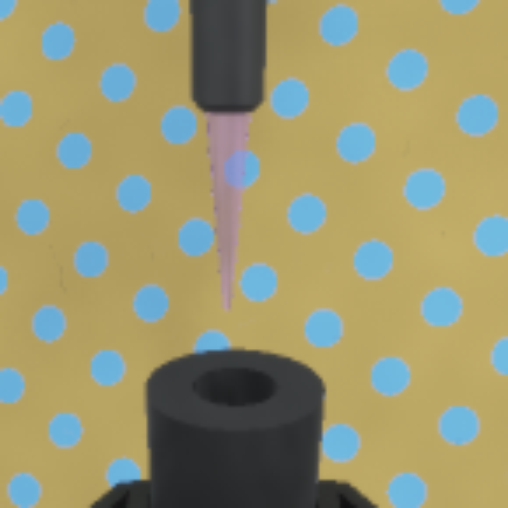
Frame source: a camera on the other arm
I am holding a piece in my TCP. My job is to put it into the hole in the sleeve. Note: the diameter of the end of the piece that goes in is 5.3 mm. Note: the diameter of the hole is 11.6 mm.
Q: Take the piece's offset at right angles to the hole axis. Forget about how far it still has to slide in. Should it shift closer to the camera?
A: Yes
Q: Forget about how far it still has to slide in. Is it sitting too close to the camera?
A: No
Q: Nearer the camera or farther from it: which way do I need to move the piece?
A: Nearer the camera.
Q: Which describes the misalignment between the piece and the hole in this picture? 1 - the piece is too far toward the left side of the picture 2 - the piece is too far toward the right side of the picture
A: 1
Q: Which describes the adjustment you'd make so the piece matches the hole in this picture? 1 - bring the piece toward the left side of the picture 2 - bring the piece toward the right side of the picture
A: 2
